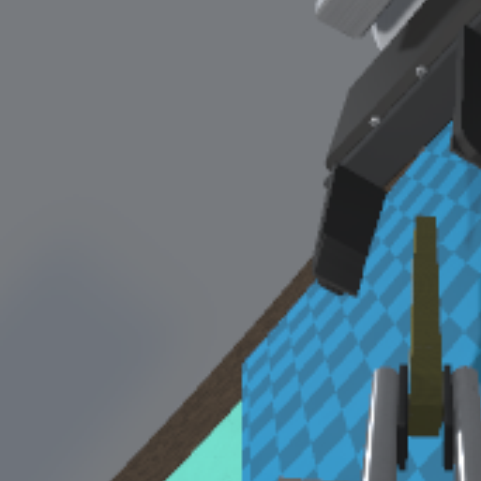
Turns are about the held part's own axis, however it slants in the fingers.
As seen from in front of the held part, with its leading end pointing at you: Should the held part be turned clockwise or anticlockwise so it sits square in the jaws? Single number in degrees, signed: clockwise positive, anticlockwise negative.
4
